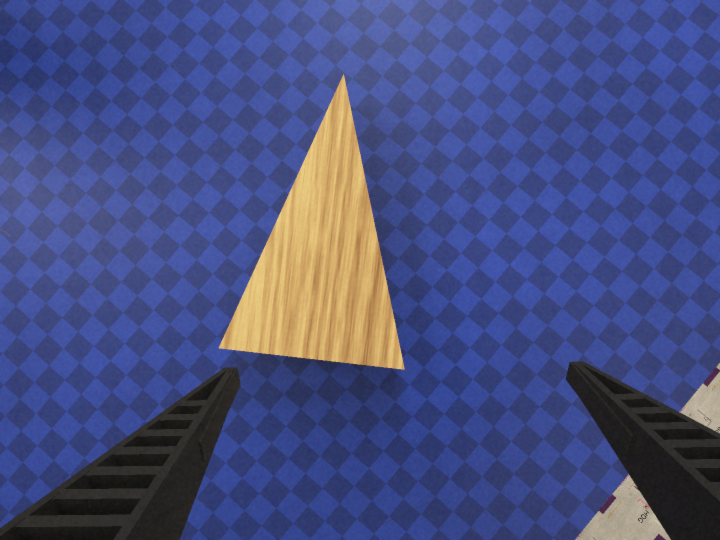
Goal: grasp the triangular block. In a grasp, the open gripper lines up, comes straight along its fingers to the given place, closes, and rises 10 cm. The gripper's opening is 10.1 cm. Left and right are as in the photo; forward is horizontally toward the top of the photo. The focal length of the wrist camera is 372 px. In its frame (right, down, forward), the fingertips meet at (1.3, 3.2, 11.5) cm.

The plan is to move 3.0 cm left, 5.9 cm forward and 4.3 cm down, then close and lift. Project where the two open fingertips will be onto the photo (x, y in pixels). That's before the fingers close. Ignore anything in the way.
(207, 214) and (440, 209)

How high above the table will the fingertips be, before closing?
0.8 cm

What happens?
It's held firmly, and lifts cleanly.
